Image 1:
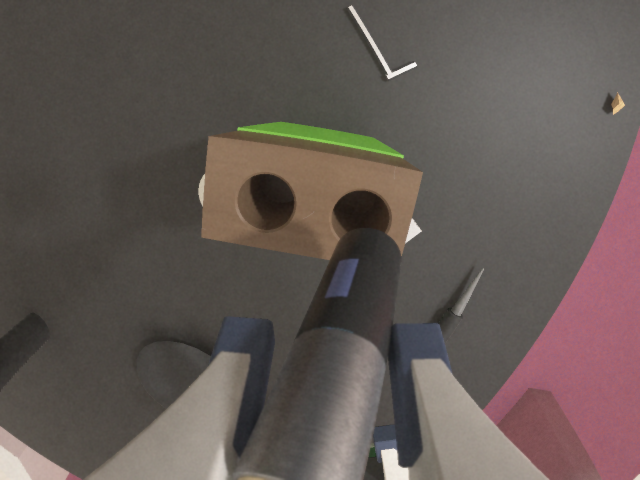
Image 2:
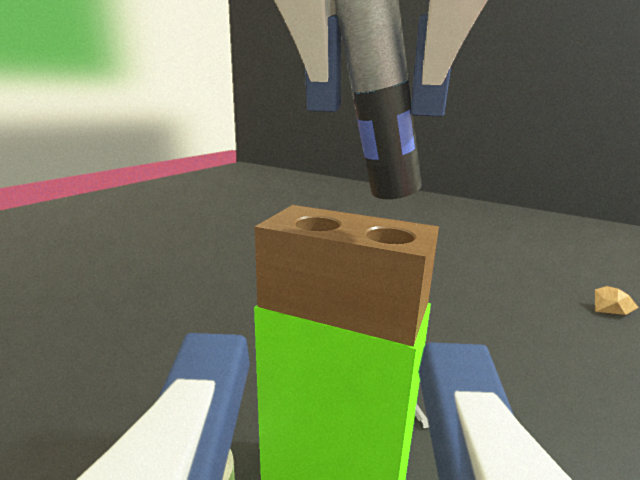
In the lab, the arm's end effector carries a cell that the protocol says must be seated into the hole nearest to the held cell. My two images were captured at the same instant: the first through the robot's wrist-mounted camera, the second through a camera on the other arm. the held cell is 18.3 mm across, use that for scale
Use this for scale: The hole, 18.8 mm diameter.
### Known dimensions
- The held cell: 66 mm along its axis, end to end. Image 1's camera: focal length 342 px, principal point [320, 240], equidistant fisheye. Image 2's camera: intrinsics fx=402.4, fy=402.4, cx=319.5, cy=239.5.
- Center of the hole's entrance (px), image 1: [360, 219]
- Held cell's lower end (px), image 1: [368, 256]
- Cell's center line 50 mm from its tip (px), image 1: [319, 419]
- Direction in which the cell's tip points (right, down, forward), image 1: [0.26, -0.50, 0.83]
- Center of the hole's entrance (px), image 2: [390, 234]
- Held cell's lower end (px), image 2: [396, 189]
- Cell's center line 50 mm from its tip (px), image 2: [372, 41]
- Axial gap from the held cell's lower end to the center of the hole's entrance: 0.019 m
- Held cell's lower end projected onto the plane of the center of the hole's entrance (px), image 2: [391, 238]
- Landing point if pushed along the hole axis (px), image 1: [362, 232]
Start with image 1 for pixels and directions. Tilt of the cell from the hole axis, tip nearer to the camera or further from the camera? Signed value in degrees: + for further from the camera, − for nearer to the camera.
-6.7
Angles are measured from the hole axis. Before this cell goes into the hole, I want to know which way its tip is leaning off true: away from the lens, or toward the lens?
Toward the lens
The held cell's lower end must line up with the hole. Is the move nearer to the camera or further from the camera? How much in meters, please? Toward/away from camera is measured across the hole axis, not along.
Nearer, 0.005 m
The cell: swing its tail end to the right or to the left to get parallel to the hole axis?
Right
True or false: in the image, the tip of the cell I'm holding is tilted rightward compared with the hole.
True
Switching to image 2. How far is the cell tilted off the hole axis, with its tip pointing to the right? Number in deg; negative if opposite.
13.3
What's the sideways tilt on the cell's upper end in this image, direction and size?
Left, 13.3°
